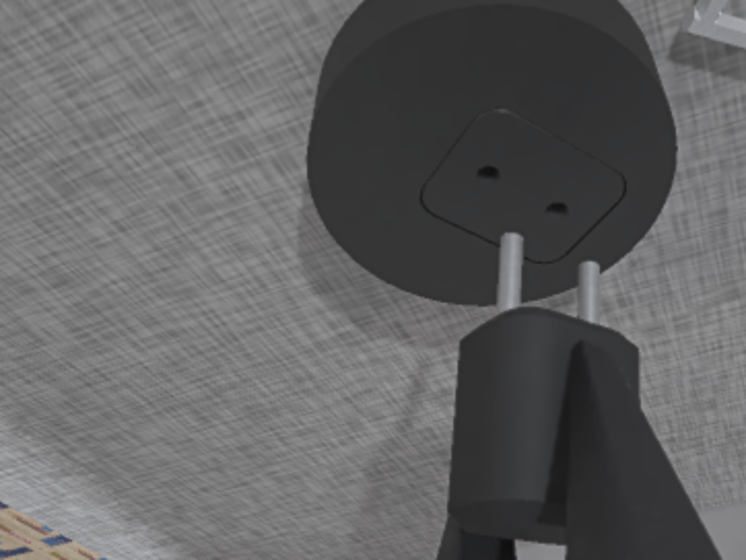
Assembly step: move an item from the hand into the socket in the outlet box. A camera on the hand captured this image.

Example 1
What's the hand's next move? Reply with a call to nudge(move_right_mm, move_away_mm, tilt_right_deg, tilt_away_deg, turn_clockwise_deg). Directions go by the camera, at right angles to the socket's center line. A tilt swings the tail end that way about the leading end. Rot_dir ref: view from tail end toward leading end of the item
nudge(-4.4, 3.8, 8, -18, 2)
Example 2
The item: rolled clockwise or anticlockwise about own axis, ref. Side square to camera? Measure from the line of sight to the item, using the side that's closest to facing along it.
clockwise
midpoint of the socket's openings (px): (523, 194)
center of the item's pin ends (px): (551, 251)
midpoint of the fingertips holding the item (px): (534, 398)
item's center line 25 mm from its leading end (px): (548, 368)
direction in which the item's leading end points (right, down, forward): [0.06, -0.93, 0.37]
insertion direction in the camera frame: [-0.04, -0.77, 0.64]
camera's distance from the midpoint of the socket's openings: 17.7 cm
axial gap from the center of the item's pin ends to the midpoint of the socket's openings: 23.4 mm
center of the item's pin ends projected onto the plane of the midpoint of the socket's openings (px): (541, 177)
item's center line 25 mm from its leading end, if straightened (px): (564, 347)
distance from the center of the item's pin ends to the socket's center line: 5.8 mm
